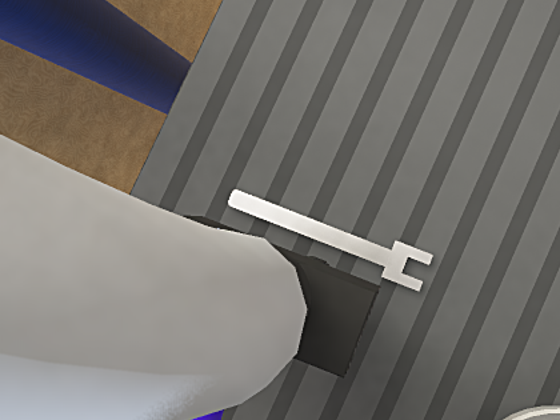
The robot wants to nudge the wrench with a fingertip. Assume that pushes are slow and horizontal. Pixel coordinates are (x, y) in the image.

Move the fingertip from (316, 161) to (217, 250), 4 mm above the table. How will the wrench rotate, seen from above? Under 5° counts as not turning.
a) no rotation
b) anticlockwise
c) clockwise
b
